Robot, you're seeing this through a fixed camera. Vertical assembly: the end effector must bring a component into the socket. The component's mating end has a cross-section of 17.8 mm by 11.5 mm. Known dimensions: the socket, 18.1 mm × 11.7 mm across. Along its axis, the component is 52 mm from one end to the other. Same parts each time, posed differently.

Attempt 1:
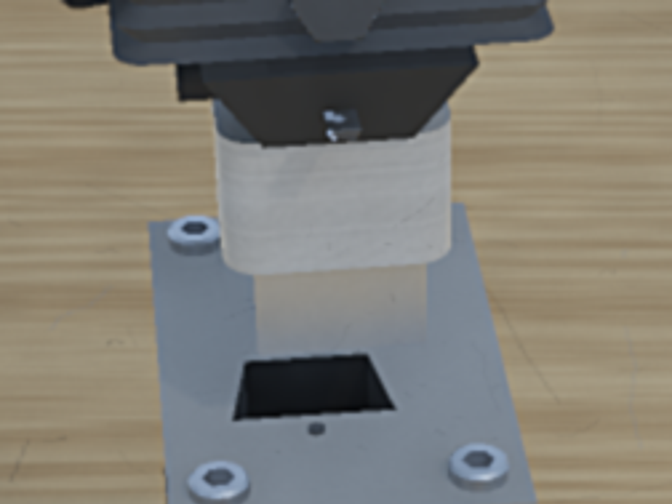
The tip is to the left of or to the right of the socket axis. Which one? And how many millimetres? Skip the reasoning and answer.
right, 3.1 mm
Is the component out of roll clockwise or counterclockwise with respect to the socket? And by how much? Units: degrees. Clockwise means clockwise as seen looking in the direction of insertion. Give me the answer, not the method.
counterclockwise, 1°
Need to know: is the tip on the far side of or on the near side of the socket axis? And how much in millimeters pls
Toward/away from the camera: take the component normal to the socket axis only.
near side, 4.6 mm
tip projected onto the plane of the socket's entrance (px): (339, 408)
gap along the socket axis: 10.9 mm

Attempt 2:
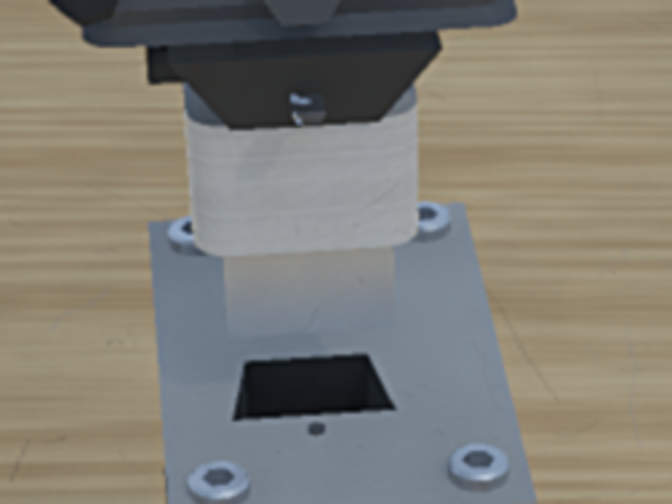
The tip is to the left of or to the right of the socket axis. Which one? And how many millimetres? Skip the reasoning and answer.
0.0 mm
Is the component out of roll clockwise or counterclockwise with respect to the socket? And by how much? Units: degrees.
0°
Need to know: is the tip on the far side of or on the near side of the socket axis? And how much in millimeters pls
near side, 0.1 mm
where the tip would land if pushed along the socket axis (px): (310, 386)
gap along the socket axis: 10.4 mm

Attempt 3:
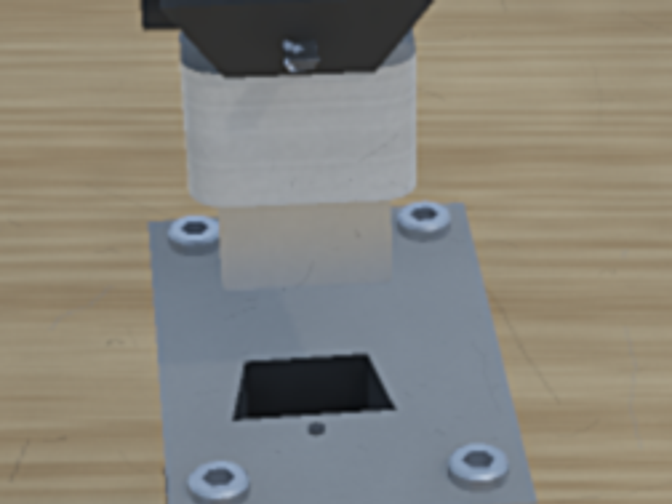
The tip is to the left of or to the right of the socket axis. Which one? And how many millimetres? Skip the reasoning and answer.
left, 0.1 mm
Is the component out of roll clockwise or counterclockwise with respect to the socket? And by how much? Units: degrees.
clockwise, 2°
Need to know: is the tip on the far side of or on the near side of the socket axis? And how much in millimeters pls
0.0 mm
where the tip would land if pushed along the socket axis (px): (309, 386)
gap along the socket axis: 15.9 mm

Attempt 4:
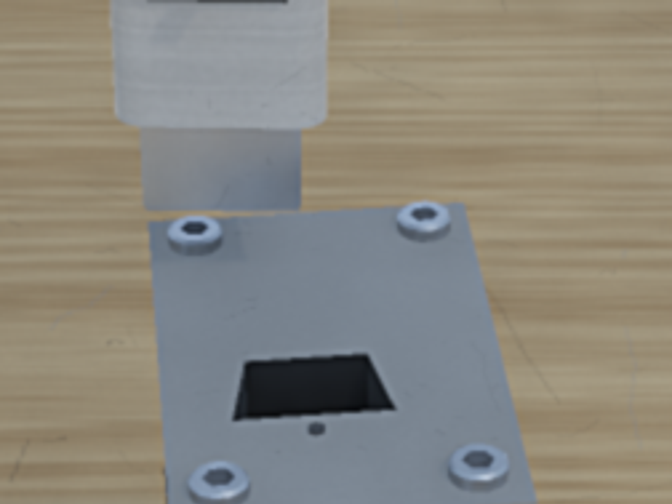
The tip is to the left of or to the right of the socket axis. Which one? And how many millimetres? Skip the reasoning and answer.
left, 8.7 mm
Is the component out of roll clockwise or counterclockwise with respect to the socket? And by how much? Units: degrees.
clockwise, 5°
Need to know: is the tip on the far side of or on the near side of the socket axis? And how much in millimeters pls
far side, 24.7 mm
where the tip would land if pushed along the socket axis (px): (228, 271)
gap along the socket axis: 10.8 mm

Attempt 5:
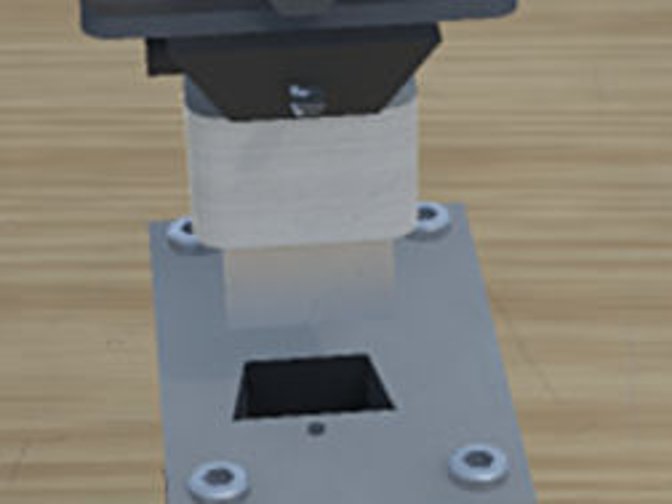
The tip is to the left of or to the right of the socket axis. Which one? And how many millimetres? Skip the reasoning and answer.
0.0 mm
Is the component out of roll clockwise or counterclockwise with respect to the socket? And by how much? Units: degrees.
0°
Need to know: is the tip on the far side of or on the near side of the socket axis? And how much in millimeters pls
0.0 mm
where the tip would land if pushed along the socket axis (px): (310, 385)
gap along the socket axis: 11.2 mm

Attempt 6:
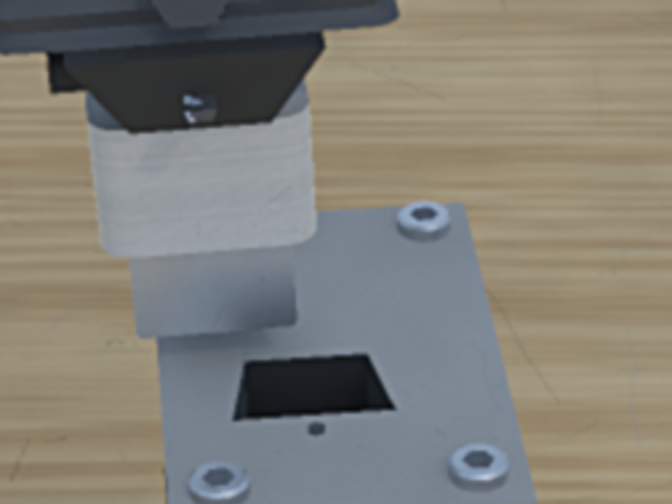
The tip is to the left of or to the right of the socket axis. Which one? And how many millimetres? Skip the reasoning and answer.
left, 10.3 mm
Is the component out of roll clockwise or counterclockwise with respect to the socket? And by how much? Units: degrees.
counterclockwise, 1°
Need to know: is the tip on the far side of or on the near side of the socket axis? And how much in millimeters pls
far side, 10.3 mm
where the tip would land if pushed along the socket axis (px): (216, 339)
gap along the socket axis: 4.1 mm

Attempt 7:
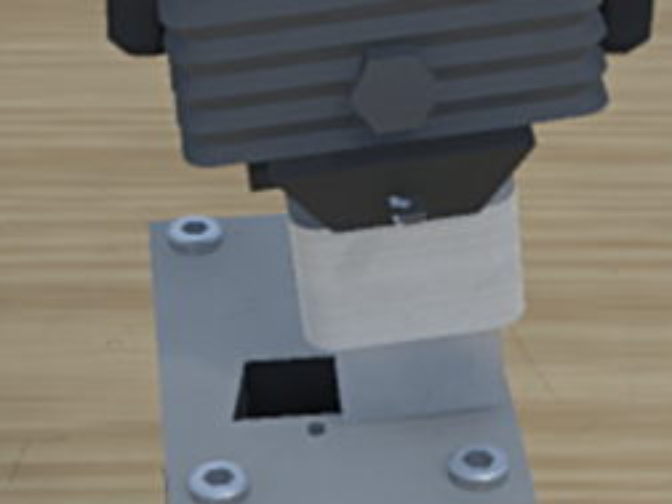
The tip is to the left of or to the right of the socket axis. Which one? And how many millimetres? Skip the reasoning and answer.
right, 12.1 mm
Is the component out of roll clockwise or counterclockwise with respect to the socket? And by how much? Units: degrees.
0°
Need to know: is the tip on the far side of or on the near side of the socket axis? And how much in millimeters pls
near side, 1.9 mm
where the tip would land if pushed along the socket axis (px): (419, 393)
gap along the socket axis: 1.0 mm

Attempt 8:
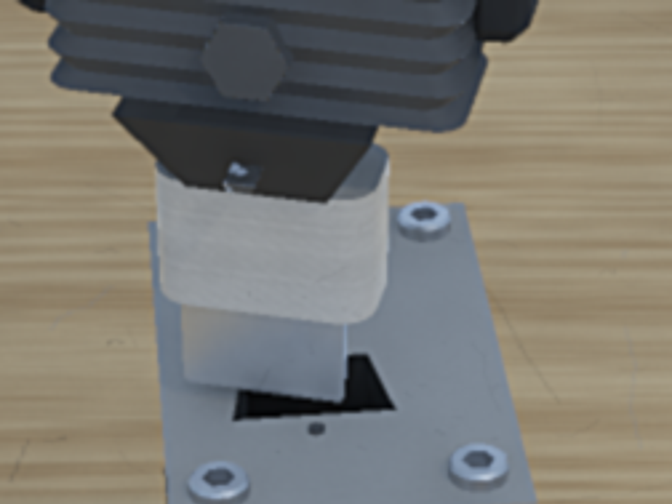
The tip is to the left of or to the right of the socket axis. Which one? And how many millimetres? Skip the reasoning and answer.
left, 3.7 mm
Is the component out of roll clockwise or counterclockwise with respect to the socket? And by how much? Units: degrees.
clockwise, 17°
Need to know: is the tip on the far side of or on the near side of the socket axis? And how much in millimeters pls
far side, 1.2 mm
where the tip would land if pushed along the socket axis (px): (276, 380)
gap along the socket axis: 2.2 mm
